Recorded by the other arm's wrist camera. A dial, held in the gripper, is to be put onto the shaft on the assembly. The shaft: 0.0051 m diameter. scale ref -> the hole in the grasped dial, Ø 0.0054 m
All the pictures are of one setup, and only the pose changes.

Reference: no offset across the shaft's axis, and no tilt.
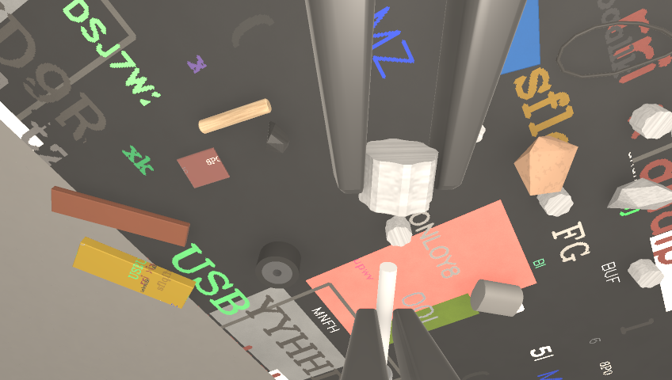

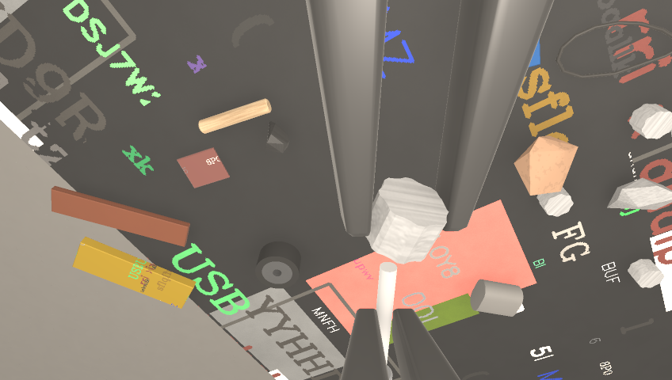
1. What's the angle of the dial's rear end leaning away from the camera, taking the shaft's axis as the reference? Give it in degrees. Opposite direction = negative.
-10
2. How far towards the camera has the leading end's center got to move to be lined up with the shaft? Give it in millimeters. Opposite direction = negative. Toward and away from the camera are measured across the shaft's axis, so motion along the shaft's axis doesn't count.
-1
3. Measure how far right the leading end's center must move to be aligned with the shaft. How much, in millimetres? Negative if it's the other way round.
-1
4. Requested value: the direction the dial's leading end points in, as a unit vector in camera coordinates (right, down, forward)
[-0.28, 0.76, 0.59]

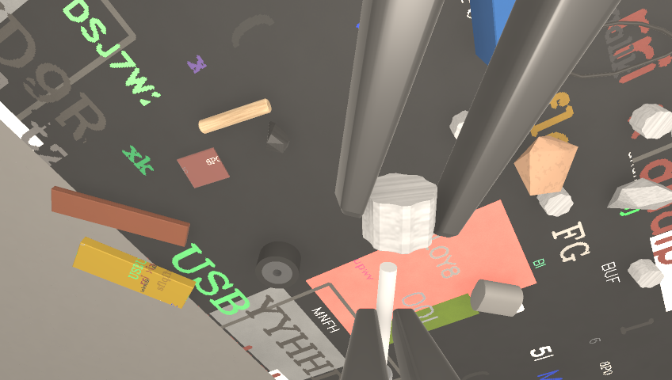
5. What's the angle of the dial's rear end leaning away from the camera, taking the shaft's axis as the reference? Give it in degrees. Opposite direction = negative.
-2
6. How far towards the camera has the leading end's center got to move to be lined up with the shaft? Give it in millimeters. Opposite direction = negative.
-2
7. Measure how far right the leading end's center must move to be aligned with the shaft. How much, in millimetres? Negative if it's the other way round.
-2
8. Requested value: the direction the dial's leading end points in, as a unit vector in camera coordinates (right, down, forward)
[0.05, 0.90, 0.44]

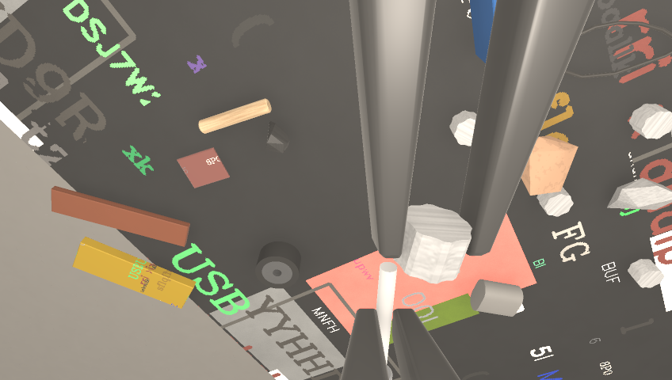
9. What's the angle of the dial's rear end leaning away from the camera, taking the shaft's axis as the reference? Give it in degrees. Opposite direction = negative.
-1
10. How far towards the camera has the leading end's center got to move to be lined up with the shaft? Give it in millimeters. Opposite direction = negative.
3
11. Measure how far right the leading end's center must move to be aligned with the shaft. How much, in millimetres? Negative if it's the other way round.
-10
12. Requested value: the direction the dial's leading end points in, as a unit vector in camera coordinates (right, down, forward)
[-0.16, 0.88, 0.46]
